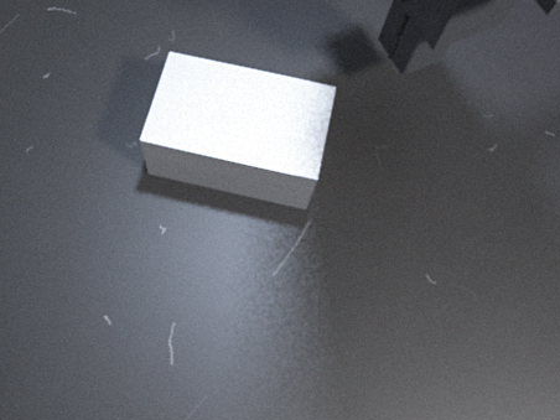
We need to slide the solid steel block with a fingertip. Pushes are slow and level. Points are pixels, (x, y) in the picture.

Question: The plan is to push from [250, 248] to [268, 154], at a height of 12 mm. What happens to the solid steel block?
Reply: It slides, and turns counterclockwise by about 35° (seen from above).
